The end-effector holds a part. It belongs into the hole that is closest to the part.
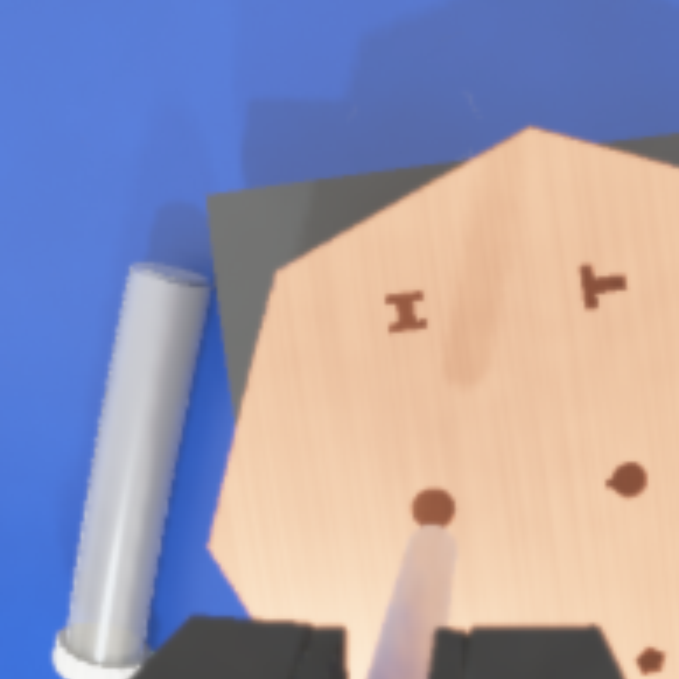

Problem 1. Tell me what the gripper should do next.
Tilt the part's rear end 3° right, pivoting on its tip. Then slide it straight in.
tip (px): [431, 548]
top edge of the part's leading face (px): [431, 524]
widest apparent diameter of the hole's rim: 45 px
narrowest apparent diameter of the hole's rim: 43 px
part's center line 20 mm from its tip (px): [420, 599]
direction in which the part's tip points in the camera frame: [0.00, 0.06, 1.00]
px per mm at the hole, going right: 7.0
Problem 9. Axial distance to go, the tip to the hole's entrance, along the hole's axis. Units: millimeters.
Hard to tell from nearly end-on: roughly 16 to 32 mm. A side view would help.
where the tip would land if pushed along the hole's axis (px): [433, 508]
